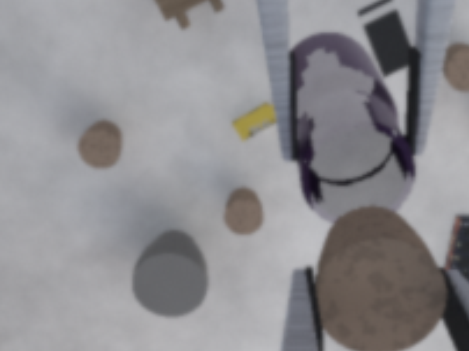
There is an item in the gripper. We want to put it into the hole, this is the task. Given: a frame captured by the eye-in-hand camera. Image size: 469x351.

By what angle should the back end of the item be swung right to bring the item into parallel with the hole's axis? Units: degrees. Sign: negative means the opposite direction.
2
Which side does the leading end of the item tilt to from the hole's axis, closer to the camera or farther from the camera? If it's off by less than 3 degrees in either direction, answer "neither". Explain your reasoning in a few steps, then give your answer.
Leading end at (369, 248)
20 mm back along its center line: (376, 284)
If it were straight, that would be at (382, 290)
The difference has a component of 7.6 px closer to the camera
At about 3.64 px/mm, that's 7.6 / 3.64 = 2.1 mm
Its back end leans asin(2.1 / 20) = 6° that way, so its leading end points farther from the camera
Answer: farther
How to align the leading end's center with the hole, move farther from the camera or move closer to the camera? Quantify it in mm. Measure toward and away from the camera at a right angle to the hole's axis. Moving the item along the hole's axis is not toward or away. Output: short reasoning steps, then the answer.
Leading end at (369, 248), hole at (357, 176)
Gap along the axis ≈ 26.9 mm
Pushed straight in, it lands at (356, 203)
Its miss has a component of 25.2 px farther from the camera
Scale that way ≈ 3.18 px/mm
Offset = 25.2 / 3.18 = 7.9 mm
Answer: 7.9 mm closer
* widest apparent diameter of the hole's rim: 100 px
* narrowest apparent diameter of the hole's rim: 90 px
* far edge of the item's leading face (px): (381, 287)
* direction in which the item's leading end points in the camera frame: [0.05, -0.42, 0.90]
